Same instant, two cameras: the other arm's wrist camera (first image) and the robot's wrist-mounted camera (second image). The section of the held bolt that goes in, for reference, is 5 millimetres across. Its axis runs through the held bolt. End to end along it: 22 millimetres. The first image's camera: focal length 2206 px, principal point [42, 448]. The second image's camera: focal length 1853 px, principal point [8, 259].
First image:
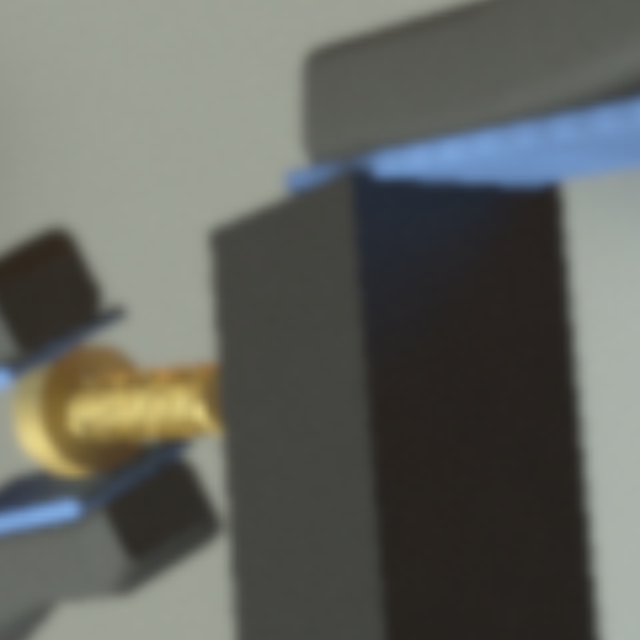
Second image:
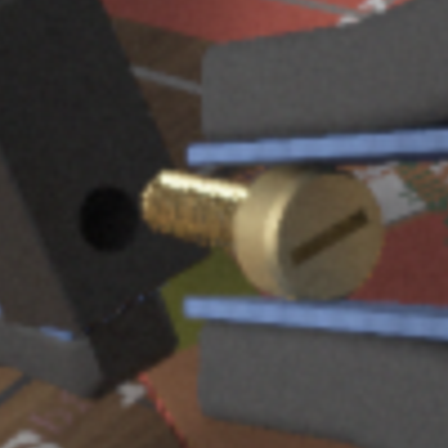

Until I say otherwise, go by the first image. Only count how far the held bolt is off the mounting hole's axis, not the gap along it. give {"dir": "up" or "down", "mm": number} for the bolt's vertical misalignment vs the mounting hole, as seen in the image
{"dir": "down", "mm": 1.3}
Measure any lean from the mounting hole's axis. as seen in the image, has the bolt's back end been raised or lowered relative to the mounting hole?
it's been raised.
